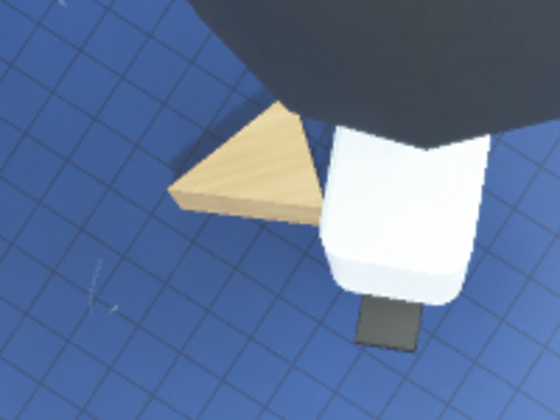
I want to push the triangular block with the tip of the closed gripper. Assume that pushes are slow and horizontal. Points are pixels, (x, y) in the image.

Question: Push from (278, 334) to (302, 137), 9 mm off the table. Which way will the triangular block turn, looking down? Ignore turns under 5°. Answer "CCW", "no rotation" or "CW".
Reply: CCW
